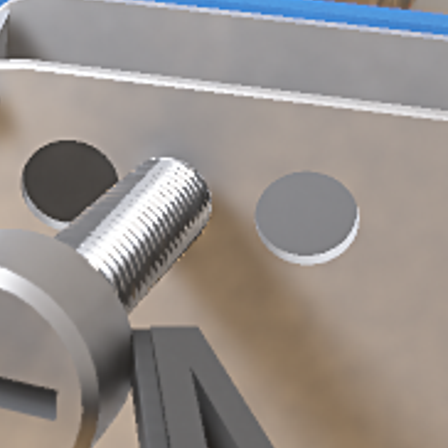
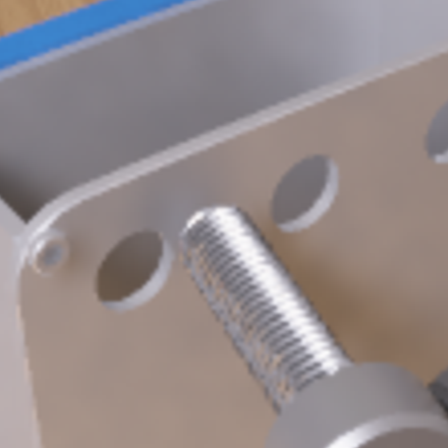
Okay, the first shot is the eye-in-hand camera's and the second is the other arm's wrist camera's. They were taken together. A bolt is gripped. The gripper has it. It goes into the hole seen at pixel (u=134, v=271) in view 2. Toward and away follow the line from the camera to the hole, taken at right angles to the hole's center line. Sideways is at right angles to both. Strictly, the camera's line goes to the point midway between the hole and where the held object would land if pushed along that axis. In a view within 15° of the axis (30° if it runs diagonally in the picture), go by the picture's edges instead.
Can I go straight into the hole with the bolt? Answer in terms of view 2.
Not yet. Tilt the bolt's tail end 10 degrees toward the top of the picture and 13 degrees away from the viewer, pivoting on its leading end. Move the bolt 11 mm toward the bottom of the picture and 7 mm toward the viewer. Then push it straight in.
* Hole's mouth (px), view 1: (69, 186)
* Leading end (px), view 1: (168, 200)
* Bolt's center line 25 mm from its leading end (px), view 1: (104, 262)
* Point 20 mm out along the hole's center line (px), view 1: (52, 253)
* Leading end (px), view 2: (215, 238)
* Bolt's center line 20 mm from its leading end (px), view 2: (264, 312)
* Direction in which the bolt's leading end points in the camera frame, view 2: [-0.46, -0.59, 0.66]
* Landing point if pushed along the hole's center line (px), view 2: (208, 232)
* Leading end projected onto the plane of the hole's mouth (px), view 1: (169, 194)

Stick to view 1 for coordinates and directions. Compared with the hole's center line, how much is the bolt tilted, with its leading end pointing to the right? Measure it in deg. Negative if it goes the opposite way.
+16

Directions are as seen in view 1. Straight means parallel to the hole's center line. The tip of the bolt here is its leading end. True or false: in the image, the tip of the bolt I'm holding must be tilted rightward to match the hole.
False
